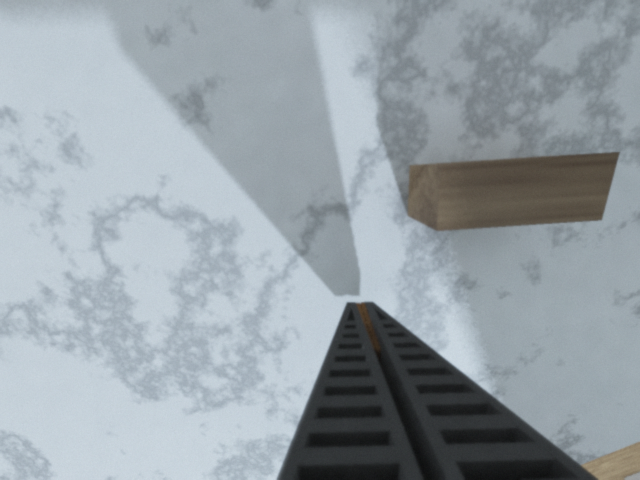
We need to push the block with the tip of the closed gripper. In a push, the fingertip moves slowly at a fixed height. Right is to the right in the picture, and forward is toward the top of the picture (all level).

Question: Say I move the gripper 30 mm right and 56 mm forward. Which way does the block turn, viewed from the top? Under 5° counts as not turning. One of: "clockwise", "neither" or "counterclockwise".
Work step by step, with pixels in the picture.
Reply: The push goes from (359, 312) to (440, 190).
In the picture, it goes mostly up.
The center of mass is at (494, 189). Projected to the push's height, it's at (484, 188).
The push's line passes left of the center of mass.
Pushing up, left of the center of mass, turns it clockwise.
Answer: clockwise

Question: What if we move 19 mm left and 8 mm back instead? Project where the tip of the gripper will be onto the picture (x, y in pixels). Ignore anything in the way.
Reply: (318, 327)

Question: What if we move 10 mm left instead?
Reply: (337, 313)

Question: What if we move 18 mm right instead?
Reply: (397, 312)

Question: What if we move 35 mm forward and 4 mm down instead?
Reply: (361, 239)
